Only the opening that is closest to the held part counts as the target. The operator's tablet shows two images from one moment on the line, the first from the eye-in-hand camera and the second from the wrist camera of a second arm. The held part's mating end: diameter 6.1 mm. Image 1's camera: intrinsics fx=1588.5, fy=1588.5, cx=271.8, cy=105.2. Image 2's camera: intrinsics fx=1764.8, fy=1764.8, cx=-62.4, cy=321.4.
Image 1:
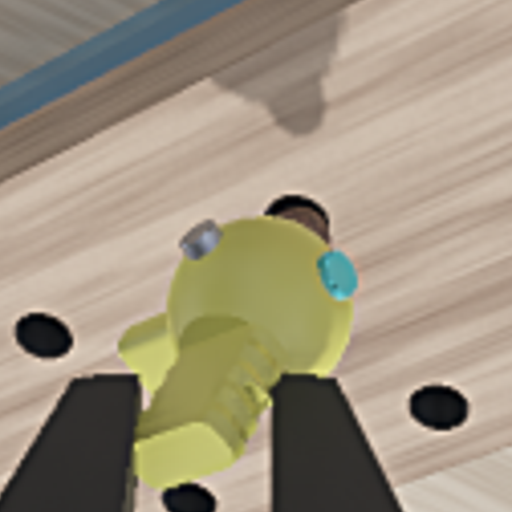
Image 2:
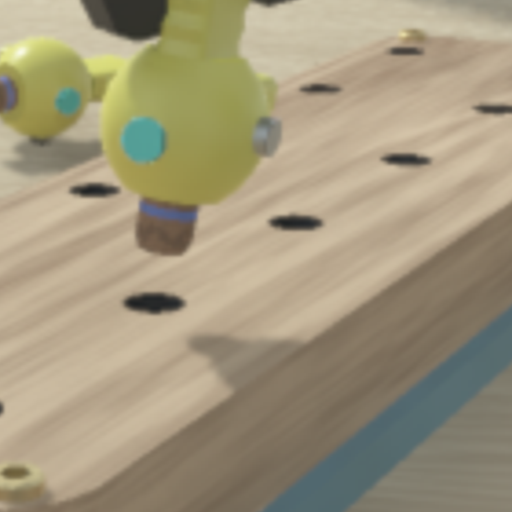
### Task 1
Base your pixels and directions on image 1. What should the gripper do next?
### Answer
Tilt the held part's back end 10° right, pivoting on its tip. Move the held part 0.0010 m left and 0.0055 m farther from the camera. Then guide it straight in.
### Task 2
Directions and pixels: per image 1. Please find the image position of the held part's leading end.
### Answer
(305, 227)
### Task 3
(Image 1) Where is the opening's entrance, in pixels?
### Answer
(296, 221)
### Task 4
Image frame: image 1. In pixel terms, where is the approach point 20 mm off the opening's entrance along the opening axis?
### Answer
(266, 347)
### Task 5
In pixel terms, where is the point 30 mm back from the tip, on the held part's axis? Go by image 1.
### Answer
(192, 431)
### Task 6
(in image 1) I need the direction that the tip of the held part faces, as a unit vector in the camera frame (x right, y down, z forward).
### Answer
[0.33, -0.51, 0.80]
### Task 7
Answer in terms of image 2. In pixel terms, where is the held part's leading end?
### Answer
(160, 249)
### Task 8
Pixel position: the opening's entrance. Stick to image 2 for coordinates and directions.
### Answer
(154, 303)
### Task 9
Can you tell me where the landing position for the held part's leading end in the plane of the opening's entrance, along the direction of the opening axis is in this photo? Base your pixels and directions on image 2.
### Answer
(159, 320)
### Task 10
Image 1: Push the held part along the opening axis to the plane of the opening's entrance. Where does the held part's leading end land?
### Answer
(315, 182)
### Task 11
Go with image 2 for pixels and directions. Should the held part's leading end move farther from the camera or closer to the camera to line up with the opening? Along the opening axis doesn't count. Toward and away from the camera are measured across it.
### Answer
farther
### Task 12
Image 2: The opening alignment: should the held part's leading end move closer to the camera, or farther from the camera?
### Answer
farther
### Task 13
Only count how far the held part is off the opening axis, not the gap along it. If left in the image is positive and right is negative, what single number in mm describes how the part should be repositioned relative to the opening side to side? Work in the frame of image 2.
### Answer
+0.6 mm
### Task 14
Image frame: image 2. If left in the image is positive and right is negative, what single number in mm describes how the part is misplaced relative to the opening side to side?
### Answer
-0.6 mm
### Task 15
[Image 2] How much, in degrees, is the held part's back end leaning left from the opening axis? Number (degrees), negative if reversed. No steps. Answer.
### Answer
-9
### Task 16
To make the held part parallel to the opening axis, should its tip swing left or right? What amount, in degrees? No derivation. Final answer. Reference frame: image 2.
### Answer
right, 9°
